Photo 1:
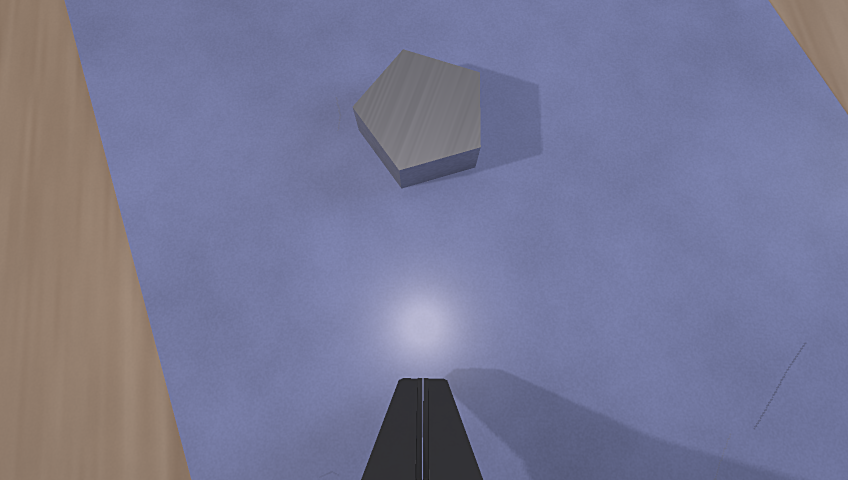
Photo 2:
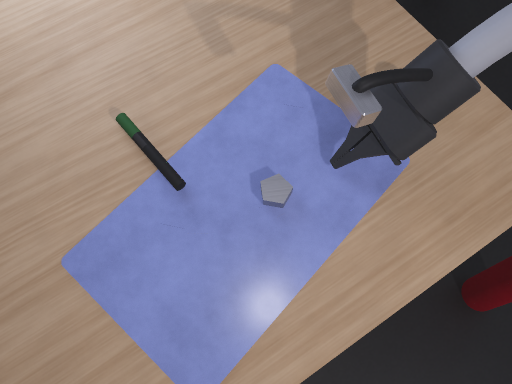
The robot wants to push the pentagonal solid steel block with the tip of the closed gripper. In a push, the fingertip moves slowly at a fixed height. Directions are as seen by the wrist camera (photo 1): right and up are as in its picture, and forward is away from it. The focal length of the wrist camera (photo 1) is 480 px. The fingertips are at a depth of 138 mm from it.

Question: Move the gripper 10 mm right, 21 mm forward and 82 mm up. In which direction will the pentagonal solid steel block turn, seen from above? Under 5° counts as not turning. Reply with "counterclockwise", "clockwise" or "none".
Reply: counterclockwise

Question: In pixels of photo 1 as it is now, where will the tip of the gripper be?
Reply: [454, 117]

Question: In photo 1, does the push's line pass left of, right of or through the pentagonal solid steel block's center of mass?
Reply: Right of it

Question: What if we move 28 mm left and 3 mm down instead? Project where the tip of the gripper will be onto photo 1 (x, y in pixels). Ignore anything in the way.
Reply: [325, 391]

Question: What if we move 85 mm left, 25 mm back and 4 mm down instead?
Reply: [59, 431]
